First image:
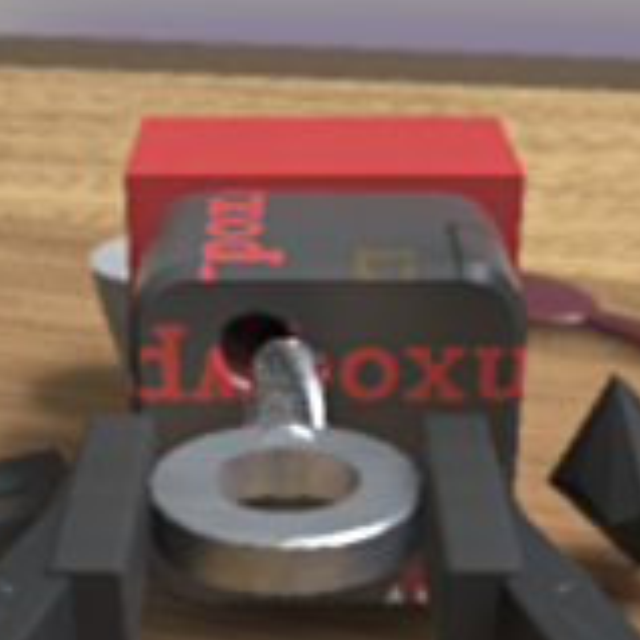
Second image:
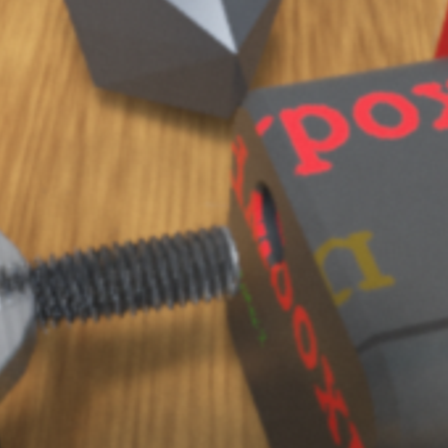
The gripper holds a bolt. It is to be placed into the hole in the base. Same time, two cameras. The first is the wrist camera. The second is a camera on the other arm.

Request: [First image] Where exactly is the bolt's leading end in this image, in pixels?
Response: (286, 371)
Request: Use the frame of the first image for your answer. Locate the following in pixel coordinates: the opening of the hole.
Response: (257, 350)
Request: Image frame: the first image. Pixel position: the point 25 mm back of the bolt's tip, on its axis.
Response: (286, 446)
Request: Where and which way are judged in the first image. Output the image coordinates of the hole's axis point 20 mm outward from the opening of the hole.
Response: (253, 412)
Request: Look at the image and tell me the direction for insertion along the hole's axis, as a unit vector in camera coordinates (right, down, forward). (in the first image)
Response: [0.00, -0.46, 0.89]
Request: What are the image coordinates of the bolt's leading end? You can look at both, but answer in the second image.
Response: (229, 261)
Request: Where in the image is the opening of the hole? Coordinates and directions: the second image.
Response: (268, 226)
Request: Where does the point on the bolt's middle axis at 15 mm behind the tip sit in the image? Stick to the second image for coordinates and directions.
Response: (115, 280)
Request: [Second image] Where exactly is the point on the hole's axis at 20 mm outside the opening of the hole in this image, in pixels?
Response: (120, 255)
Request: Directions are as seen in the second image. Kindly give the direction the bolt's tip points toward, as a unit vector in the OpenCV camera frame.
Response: [0.96, -0.18, 0.22]
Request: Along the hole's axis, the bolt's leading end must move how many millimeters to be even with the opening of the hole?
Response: 7 mm
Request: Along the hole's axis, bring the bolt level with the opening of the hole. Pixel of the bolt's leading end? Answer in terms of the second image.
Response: (278, 251)
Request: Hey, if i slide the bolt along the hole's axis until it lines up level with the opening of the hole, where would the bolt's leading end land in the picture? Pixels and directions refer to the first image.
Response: (287, 352)
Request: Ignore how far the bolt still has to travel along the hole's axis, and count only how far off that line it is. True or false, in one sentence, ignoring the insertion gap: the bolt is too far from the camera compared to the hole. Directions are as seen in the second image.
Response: False, it is not too far from the camera.
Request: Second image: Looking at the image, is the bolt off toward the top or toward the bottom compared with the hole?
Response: It's off toward the bottom of the image.
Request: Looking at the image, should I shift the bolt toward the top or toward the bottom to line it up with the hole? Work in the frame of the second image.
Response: Shift it toward the top of the image.
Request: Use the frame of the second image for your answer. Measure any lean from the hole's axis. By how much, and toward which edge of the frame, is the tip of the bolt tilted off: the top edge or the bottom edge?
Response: 2° toward the bottom edge
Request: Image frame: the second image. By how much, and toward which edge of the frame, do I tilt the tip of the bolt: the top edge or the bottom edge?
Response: 2° toward the top edge
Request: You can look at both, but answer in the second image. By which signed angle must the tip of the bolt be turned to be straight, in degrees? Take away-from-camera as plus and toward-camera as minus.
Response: -2°
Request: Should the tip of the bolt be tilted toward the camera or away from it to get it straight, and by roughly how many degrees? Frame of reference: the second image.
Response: Toward the camera, 2°
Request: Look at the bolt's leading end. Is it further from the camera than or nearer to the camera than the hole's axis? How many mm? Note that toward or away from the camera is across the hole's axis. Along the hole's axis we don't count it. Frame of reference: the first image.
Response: 0 mm
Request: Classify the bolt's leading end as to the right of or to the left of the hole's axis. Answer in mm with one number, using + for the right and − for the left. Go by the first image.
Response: 4
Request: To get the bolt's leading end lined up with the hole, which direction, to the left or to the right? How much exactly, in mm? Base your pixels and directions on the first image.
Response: 4 mm left
